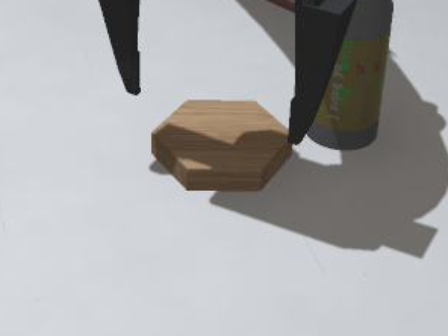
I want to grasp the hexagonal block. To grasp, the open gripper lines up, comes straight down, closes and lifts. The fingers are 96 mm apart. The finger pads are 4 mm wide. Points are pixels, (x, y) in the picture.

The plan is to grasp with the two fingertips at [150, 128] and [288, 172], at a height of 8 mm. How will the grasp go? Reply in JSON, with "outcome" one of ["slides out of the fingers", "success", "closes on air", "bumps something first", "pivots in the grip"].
{"outcome": "success"}
